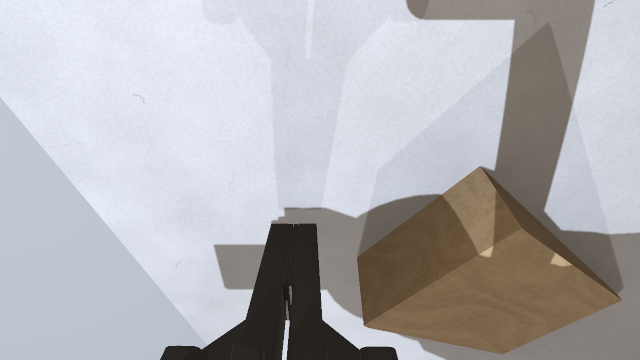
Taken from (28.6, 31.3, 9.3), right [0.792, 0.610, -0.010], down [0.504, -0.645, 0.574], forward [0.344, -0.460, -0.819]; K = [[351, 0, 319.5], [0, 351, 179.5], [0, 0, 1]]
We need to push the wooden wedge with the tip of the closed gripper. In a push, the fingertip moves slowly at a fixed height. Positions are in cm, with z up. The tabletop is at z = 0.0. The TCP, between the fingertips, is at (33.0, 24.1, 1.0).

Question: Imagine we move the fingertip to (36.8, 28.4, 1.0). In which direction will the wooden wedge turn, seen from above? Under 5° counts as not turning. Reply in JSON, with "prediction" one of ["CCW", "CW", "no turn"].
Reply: {"prediction": "CW"}

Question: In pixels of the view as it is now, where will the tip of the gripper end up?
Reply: (473, 219)

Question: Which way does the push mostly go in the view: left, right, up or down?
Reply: right

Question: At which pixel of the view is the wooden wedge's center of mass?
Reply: (481, 282)

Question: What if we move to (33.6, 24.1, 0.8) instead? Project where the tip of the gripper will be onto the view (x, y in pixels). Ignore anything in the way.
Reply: (311, 246)
